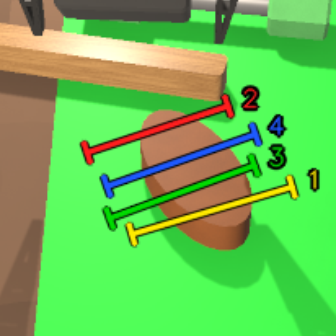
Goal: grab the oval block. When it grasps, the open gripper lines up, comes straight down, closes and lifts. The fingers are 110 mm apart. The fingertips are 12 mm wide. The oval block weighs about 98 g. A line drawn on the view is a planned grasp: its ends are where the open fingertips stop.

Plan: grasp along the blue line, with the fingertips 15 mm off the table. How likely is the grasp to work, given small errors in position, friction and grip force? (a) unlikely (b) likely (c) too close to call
b
